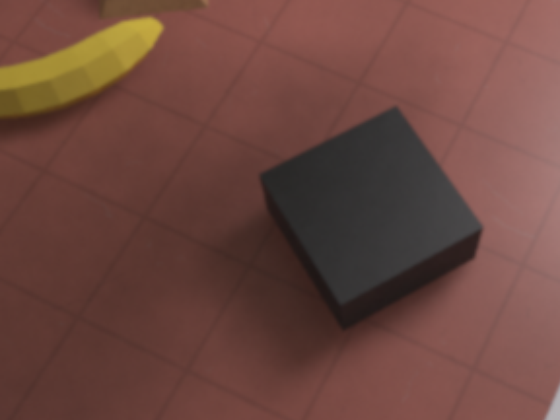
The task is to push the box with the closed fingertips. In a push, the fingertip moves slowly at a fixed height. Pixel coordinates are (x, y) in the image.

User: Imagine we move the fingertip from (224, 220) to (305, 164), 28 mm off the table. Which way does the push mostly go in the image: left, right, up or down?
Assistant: right

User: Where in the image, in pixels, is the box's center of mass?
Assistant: (369, 217)

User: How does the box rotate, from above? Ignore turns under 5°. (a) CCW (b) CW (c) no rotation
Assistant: b
